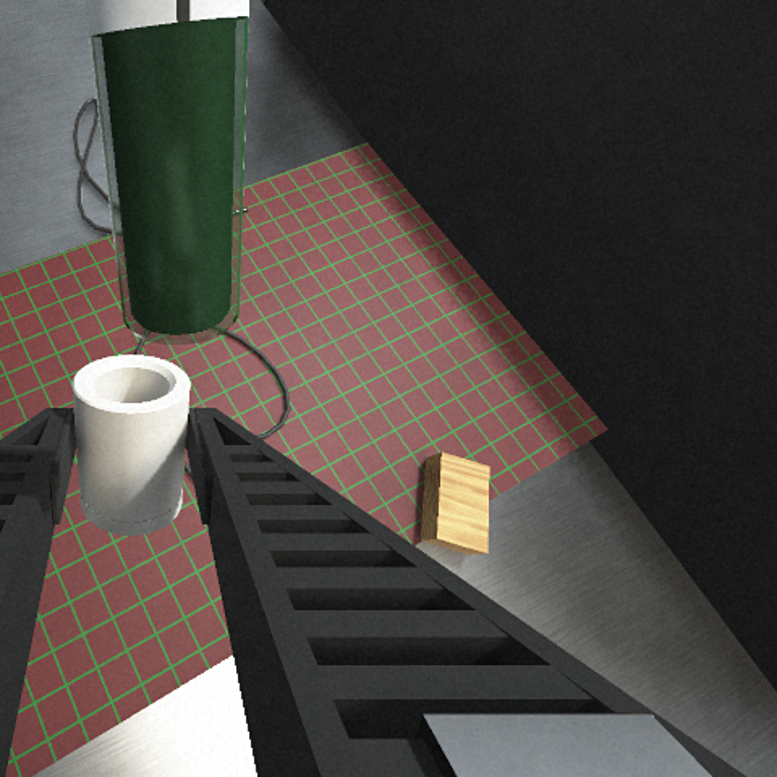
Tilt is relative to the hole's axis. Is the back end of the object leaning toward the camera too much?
Yes
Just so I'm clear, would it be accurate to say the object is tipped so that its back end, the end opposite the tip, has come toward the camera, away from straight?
Yes
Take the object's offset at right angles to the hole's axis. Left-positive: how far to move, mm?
7 mm
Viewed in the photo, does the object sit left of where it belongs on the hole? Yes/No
No
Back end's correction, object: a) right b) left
a
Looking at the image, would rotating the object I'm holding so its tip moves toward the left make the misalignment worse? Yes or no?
No
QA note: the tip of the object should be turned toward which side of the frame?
Left
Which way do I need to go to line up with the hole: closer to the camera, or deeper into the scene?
Deeper into the scene.
